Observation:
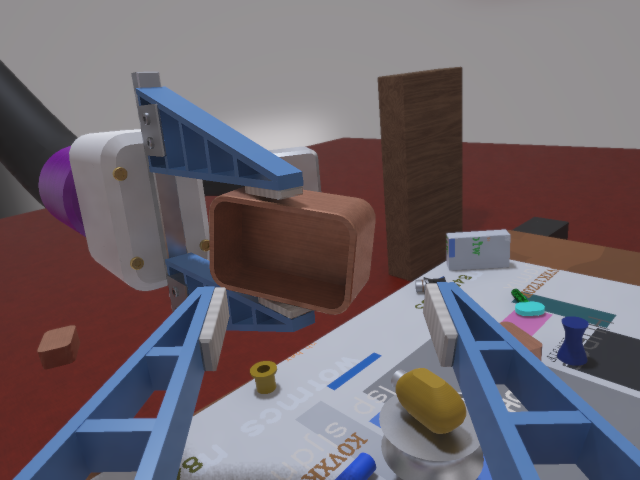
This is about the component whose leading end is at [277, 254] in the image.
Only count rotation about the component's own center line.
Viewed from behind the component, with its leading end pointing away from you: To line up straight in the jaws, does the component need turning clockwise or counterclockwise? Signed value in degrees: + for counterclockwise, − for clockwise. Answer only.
-9
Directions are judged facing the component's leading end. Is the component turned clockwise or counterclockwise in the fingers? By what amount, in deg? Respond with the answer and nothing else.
clockwise, 9°
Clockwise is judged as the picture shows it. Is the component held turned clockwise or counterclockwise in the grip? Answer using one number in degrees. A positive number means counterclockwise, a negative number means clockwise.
-9
